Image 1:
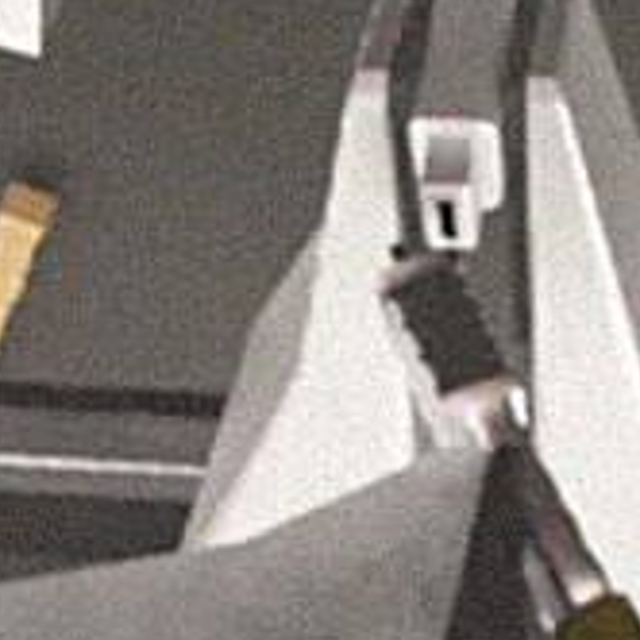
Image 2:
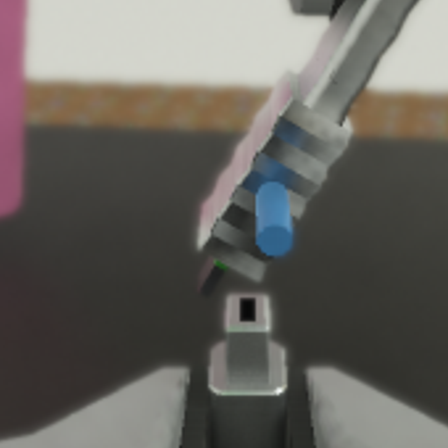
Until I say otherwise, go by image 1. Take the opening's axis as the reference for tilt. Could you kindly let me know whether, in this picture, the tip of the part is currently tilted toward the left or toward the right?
The tip is tilted toward the left.

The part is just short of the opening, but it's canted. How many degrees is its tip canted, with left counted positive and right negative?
+29°

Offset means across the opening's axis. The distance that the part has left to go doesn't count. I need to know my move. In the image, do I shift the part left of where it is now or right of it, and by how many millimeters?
Right of it, 3 mm

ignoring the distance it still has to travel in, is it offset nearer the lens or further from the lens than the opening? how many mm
further from the lens, 2 mm
